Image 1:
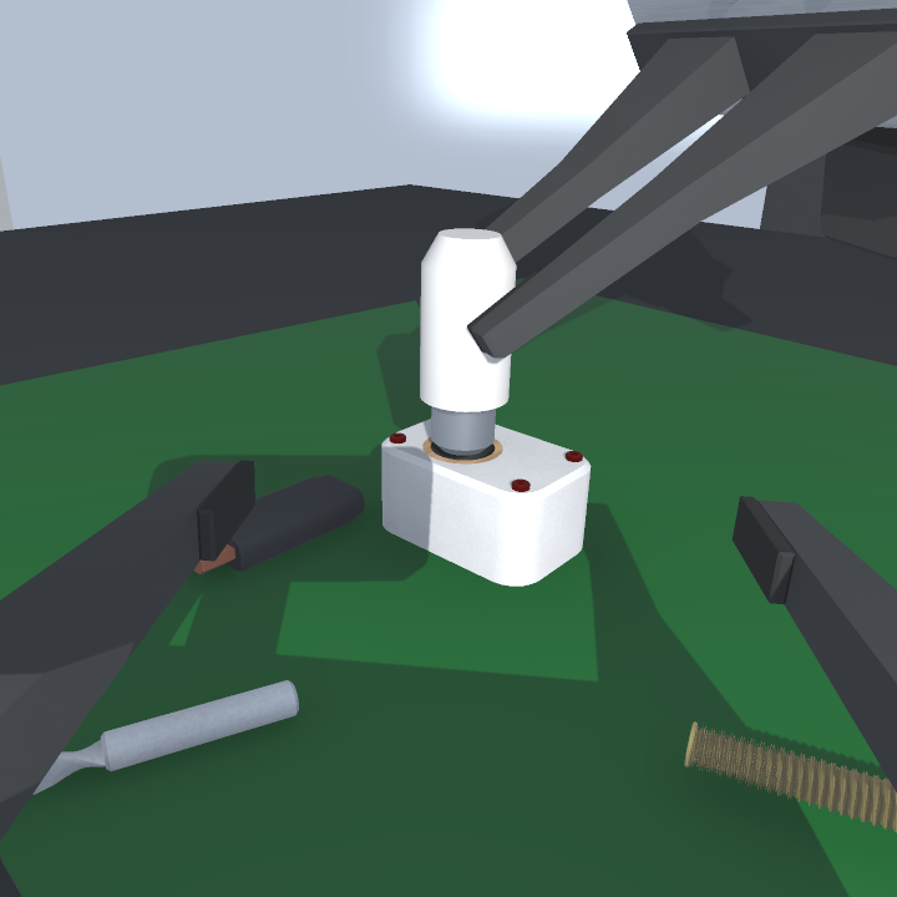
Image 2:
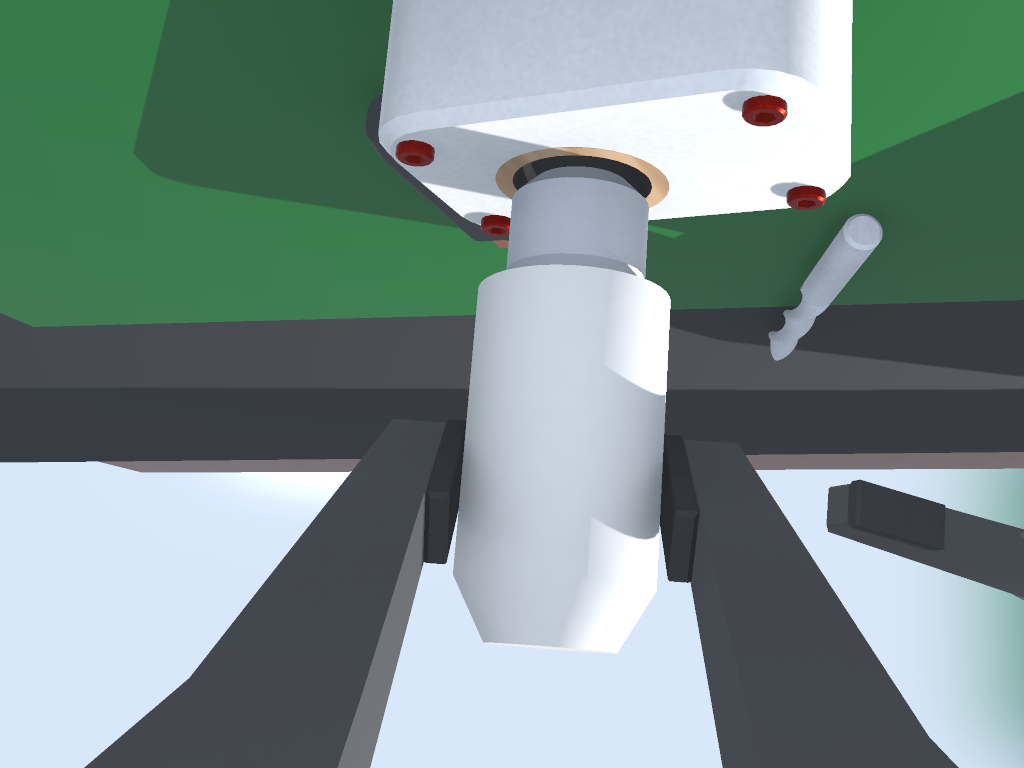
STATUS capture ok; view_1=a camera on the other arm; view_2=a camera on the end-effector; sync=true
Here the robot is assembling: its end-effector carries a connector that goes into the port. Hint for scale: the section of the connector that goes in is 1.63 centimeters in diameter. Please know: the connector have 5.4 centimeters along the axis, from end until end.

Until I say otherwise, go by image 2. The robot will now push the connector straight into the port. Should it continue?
Yes. It's lined up and straight, so push it straight in.

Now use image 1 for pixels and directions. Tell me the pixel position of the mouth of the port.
(462, 447)

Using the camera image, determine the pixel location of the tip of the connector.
(462, 446)

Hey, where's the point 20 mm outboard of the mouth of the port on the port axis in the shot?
(465, 373)

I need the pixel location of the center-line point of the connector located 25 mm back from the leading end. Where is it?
(465, 353)

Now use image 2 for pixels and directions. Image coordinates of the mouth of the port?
(582, 184)

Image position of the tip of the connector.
(581, 186)

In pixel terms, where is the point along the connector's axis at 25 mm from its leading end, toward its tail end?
(567, 388)

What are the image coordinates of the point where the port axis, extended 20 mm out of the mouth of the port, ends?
(571, 345)

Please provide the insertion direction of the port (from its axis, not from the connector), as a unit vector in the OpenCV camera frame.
[0.08, -0.97, 0.24]

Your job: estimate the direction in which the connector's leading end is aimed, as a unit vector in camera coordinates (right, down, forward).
[0.08, -0.97, 0.24]

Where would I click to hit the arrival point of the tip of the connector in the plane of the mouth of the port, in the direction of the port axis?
(581, 185)

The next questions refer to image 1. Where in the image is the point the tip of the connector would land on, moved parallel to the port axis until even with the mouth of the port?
(462, 447)

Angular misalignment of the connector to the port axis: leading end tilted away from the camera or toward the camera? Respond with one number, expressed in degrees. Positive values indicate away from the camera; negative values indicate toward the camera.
-0.1
